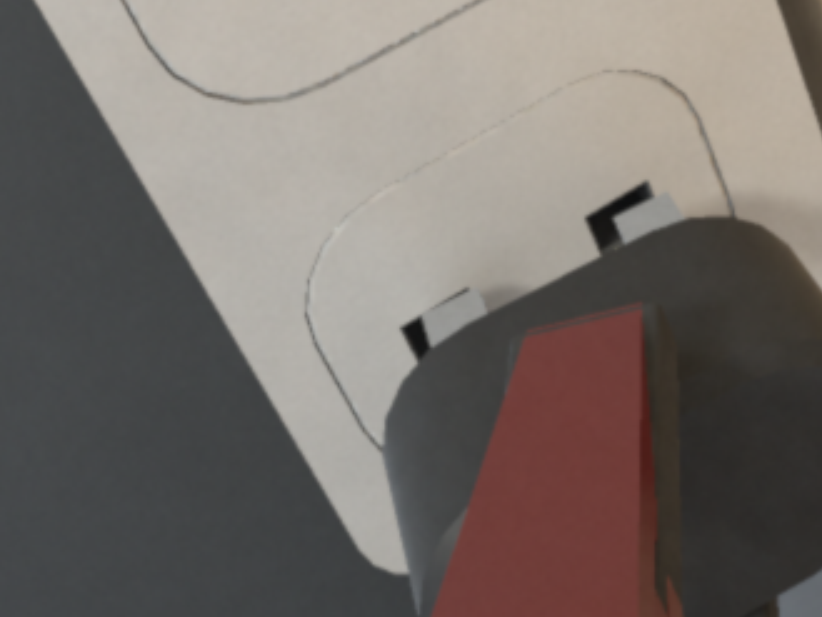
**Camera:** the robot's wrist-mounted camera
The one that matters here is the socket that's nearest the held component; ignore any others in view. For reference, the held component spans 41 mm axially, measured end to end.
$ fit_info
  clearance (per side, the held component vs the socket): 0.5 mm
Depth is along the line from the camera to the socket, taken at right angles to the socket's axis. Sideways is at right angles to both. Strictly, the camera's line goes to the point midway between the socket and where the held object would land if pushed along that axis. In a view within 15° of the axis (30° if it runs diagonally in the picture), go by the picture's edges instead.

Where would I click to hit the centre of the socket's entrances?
[536, 271]
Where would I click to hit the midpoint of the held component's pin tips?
[551, 263]
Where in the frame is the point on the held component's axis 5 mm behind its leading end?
[563, 290]
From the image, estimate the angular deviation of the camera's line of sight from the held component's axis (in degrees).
35°
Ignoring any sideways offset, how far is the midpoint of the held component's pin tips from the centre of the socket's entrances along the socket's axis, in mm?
1.8 mm
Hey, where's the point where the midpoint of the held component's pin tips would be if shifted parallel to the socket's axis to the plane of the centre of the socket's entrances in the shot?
[545, 255]
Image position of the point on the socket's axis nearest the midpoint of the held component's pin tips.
[542, 280]
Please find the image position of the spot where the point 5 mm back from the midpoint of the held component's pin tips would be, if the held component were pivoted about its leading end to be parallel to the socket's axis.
[569, 288]
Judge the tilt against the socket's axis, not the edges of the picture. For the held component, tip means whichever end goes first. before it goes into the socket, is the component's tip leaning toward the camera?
no
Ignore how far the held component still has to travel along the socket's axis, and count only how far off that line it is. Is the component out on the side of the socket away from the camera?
No
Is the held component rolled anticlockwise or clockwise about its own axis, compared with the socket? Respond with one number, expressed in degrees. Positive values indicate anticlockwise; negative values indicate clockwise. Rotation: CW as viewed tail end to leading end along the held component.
-1
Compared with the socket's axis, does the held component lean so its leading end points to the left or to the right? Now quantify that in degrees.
Right, 6°
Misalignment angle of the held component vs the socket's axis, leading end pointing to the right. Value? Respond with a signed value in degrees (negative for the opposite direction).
+6
